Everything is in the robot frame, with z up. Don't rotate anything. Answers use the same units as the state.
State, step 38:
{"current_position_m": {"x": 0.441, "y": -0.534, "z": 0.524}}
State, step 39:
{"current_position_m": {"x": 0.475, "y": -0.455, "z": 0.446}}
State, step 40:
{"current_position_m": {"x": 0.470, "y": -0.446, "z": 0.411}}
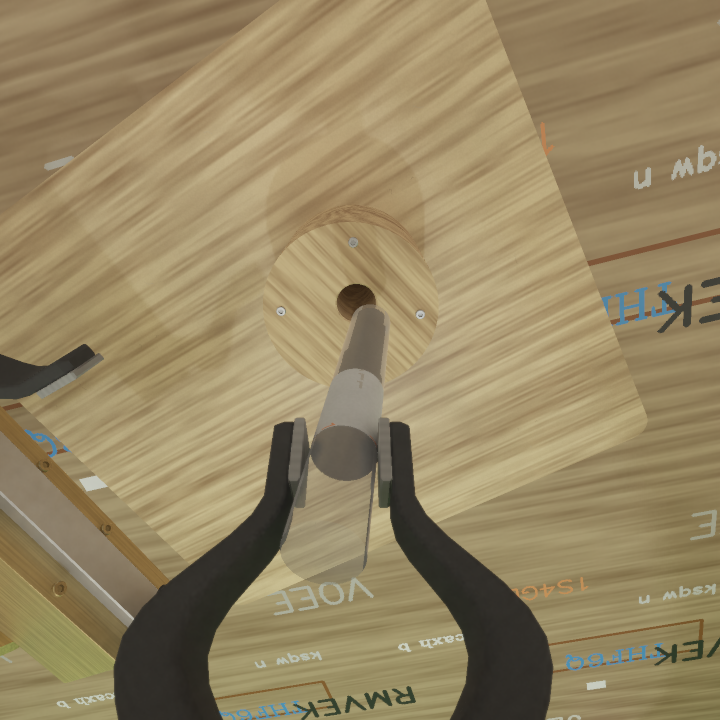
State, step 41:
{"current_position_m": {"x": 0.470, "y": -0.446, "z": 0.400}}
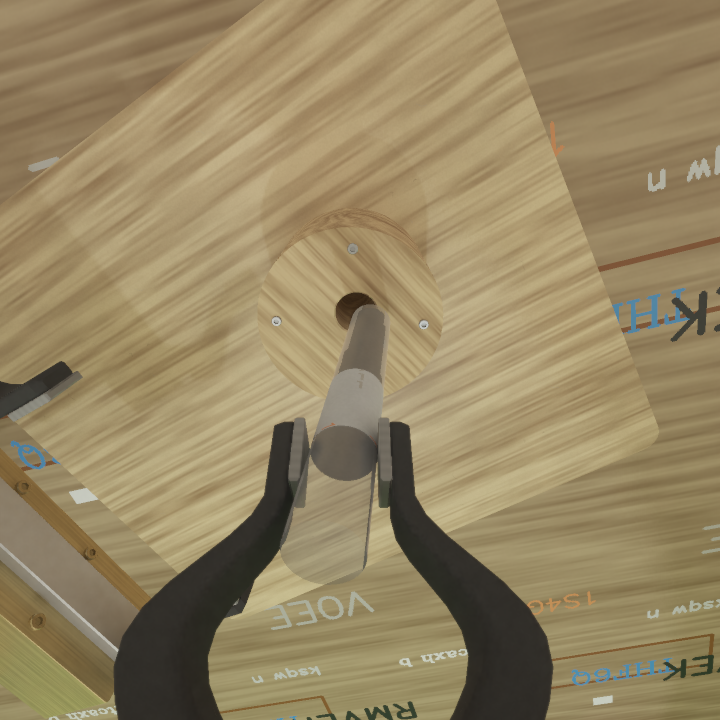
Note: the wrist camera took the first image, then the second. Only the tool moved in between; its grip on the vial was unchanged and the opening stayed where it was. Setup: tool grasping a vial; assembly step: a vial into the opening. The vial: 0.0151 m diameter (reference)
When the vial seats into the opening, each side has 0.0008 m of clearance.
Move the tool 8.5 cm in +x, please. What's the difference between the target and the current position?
{"x": 0.085, "y": 0.000, "z": 0.000}
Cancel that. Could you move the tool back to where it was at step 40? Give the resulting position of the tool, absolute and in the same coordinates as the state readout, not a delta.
{"x": 0.470, "y": -0.446, "z": 0.411}
